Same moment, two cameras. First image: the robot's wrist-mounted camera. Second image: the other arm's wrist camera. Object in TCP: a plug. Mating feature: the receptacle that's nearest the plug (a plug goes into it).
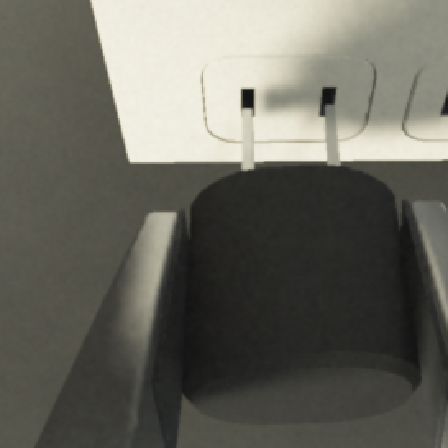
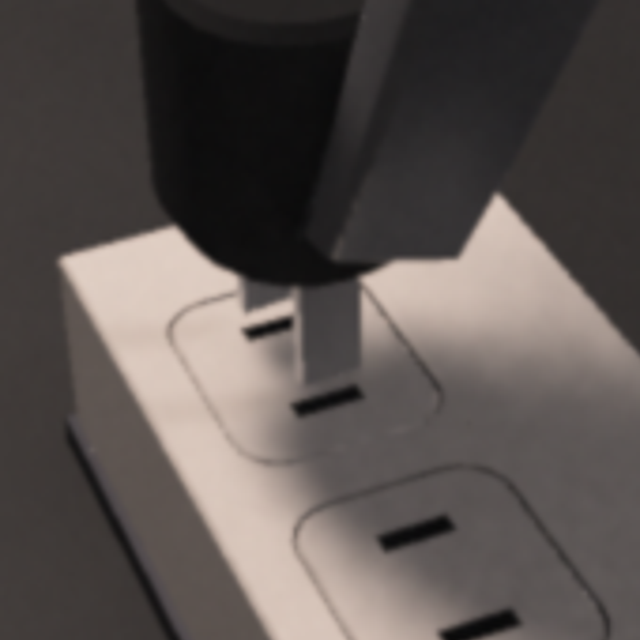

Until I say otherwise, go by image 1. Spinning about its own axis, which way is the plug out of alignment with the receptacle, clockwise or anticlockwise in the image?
It's out anticlockwise.
